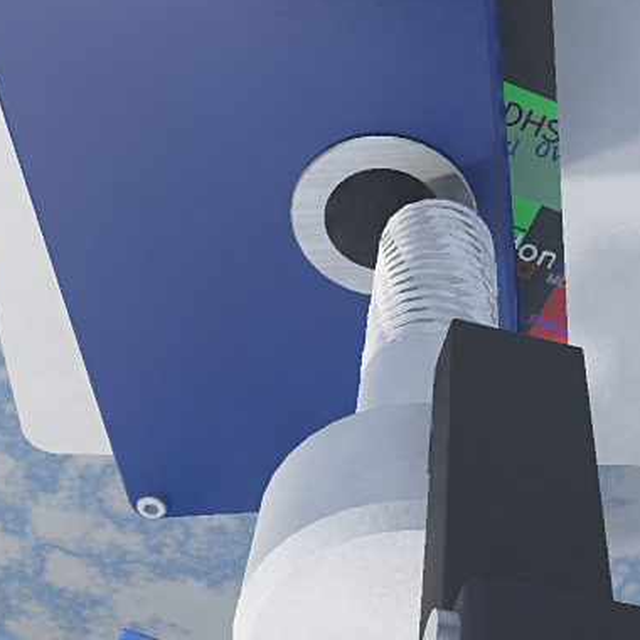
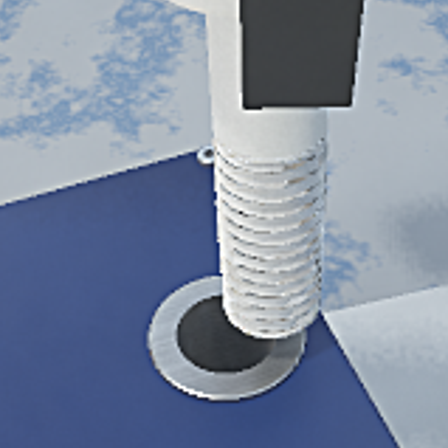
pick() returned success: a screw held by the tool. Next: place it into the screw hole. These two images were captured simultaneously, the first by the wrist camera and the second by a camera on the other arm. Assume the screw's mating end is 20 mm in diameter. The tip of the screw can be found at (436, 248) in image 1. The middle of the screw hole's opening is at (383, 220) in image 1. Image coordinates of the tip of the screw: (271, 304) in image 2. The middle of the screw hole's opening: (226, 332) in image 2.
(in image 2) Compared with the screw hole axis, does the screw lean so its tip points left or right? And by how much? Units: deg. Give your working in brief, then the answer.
Tip at (271, 304)
30 mm back along its center line: (270, 186)
If it were straight, that would be at (272, 195)
The difference has a component of 1.5 px left
At about 5.65 px/mm, that's 1.5 / 5.65 = 0.3 mm
Its rear end leans asin(0.3 / 30) = 1° that way, so its tip points right
Answer: 1° right

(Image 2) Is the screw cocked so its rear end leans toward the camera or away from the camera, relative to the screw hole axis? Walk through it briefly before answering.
Tip at (271, 304)
30 mm back along its center line: (270, 186)
If it were straight, that would be at (272, 195)
The difference has a component of 9.9 px away from the camera
At about 3.92 px/mm, that's 9.9 / 3.92 = 2.5 mm
Its rear end leans asin(2.5 / 30) = 5° that way, so its tip points toward the camera
Answer: Away

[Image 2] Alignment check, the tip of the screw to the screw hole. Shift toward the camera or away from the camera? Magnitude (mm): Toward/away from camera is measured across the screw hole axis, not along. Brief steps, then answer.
Image 2: tip at (271, 304), screw hole at (226, 332)
Image 1: tip at (436, 248), screw hole at (383, 220)
Let g be the gap along the axis, d the offset away from image 2's camera, and s the offset to the right in image 2
s ≈ 9.5 mm
In image 2 it looks 5.1 mm out along the axis: 0.62 g + 0.78 d - 0.03 s = 5.1
In image 1 it looks 3.4 mm out along the axis: 0.52 g - 0.85 d + 0.1 s = 3.4
Solving: g = 7.0 mm, d = 1.4 mm
Answer: 1.4 mm toward

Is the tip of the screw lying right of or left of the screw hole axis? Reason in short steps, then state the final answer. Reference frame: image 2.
Tip at (271, 304), screw hole at (226, 332)
Gap along the axis ≈ 7.0 mm
Pushed straight in, it lands at (271, 326)
Its miss has a component of 45.5 px right
Scale that way ≈ 4.81 px/mm
Offset = 45.5 / 4.81 = 9.5 mm
Answer: Right
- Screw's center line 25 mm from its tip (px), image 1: (433, 325)
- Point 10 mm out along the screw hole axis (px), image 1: (379, 251)
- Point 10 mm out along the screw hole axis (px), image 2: (224, 301)
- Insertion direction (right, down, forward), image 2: [0.03, 0.60, 0.80]
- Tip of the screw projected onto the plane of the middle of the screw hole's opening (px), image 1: (438, 227)
